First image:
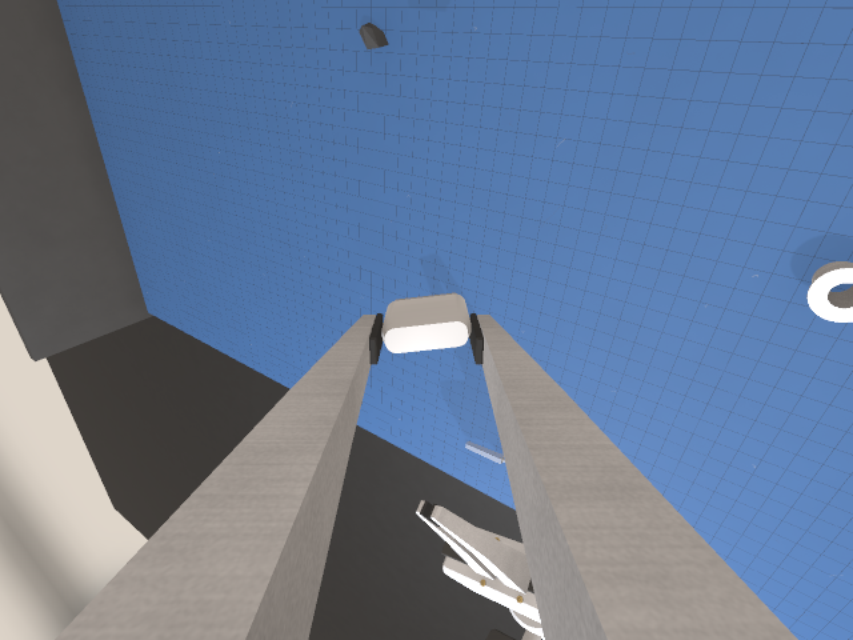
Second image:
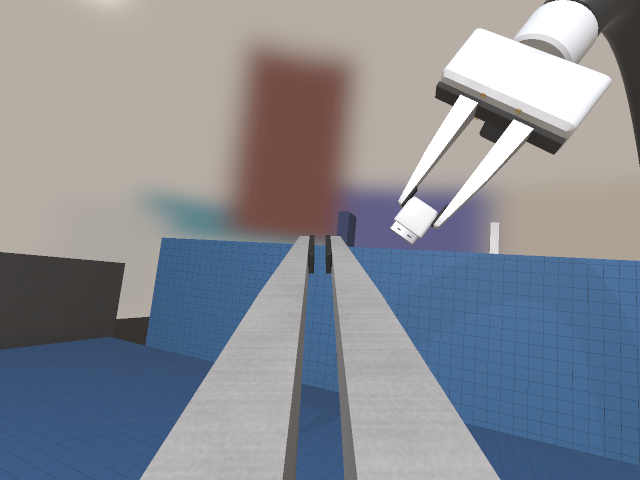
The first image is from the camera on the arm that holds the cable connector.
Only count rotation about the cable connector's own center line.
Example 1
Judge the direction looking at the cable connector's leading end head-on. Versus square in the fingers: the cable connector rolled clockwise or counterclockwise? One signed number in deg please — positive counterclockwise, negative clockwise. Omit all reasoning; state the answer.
-7
